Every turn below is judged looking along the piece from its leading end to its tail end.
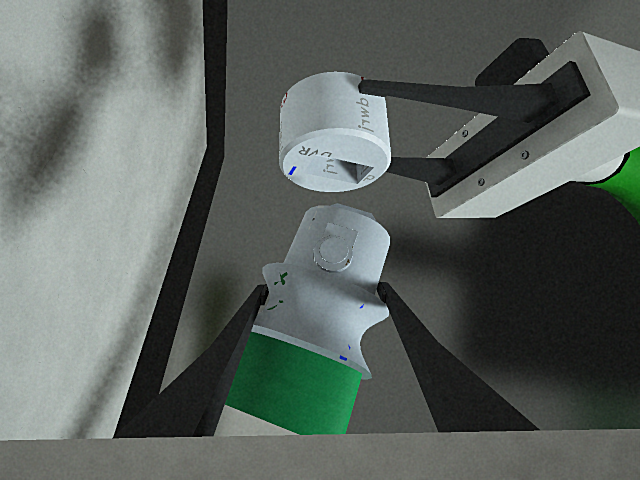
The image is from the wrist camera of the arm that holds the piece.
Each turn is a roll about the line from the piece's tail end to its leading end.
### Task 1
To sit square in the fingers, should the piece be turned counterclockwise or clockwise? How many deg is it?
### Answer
clockwise, 1 degree
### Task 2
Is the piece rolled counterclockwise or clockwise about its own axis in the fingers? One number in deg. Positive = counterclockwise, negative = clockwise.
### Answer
1
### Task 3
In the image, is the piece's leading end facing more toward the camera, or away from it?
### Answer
away
